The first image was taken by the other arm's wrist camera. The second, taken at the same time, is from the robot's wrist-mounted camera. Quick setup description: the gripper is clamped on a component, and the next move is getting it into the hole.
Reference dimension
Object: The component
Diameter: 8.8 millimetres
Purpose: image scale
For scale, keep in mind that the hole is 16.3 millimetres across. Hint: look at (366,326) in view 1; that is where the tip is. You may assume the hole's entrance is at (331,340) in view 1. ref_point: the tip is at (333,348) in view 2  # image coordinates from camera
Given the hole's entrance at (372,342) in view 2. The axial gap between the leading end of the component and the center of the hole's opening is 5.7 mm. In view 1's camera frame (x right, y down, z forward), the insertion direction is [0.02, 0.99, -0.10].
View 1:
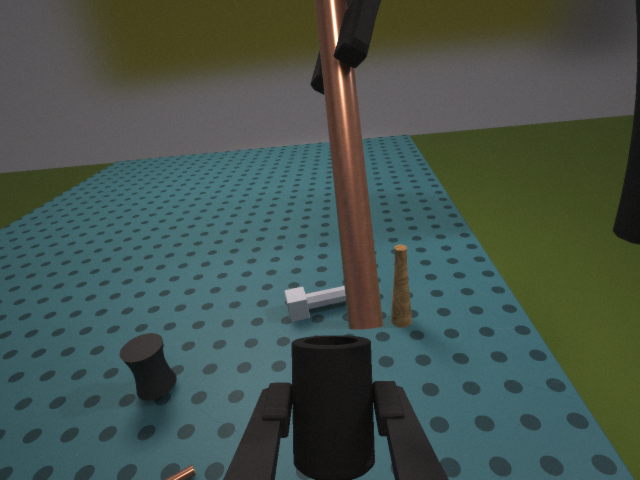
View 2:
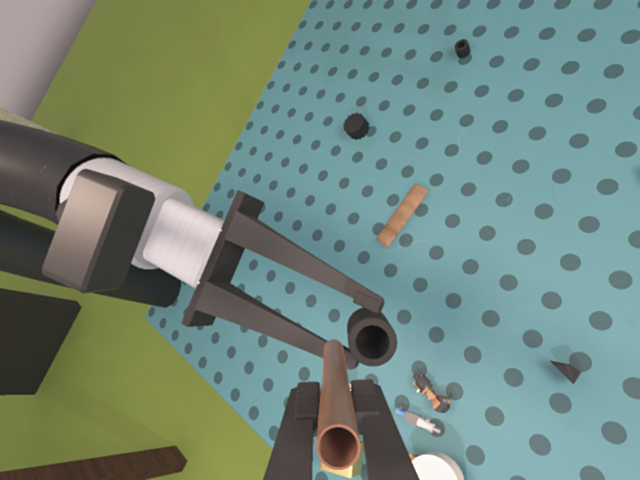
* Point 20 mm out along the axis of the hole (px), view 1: (329,272)
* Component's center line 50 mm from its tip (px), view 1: (345,138)
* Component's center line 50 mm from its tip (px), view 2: (334,376)
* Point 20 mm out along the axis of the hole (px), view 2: (376,353)
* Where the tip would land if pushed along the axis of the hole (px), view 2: (333,345)
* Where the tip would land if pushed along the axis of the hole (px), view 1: (366,349)
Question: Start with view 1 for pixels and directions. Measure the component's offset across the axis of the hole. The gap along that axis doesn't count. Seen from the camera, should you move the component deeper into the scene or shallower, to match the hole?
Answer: Deeper
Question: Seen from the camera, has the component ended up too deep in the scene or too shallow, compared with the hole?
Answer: Too shallow
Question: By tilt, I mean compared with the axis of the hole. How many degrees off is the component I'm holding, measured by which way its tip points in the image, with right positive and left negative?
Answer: 4.3°
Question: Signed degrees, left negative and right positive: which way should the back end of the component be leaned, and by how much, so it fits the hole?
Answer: +4.3°
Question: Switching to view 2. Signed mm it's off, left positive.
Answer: 18.5 mm
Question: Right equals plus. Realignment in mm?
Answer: 18.5 mm
